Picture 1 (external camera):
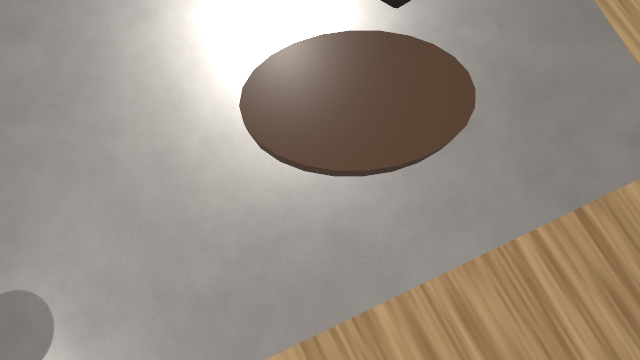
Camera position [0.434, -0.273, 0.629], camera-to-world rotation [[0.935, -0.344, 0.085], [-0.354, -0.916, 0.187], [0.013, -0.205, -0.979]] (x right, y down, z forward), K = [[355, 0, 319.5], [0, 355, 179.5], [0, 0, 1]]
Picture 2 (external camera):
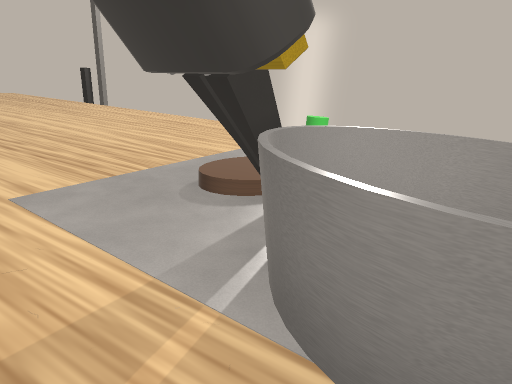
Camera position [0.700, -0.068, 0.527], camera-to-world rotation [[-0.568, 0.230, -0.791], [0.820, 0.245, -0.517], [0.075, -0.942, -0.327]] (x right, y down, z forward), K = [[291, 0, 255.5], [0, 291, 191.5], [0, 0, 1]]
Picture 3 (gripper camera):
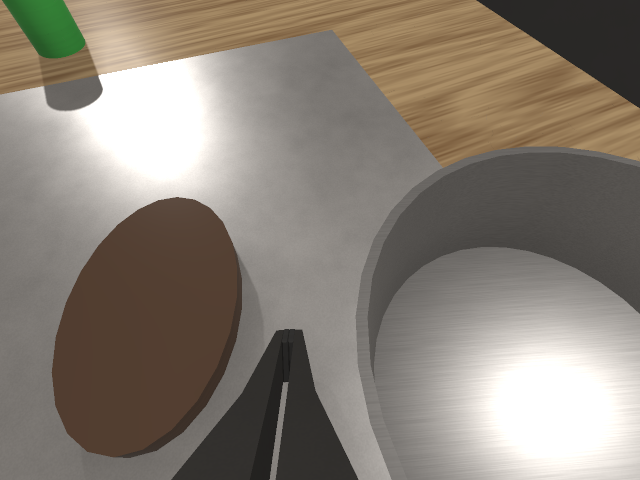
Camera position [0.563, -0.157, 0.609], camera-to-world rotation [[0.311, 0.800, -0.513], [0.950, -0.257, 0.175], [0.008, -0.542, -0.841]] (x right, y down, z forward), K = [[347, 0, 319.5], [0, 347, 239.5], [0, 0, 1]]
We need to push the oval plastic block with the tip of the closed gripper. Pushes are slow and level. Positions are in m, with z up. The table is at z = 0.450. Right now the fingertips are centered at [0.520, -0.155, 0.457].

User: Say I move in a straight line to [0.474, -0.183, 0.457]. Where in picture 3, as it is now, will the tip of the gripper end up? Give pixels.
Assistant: [209, 276]

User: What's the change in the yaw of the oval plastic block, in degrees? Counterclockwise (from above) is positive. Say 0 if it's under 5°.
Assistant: 14

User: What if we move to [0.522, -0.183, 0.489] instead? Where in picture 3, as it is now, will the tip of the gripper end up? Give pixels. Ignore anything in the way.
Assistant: [204, 353]

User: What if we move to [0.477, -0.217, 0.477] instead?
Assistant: [116, 282]

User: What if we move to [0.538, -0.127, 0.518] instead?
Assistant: [393, 317]

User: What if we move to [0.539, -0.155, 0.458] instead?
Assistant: [303, 394]

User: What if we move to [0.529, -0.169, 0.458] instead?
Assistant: [262, 379]
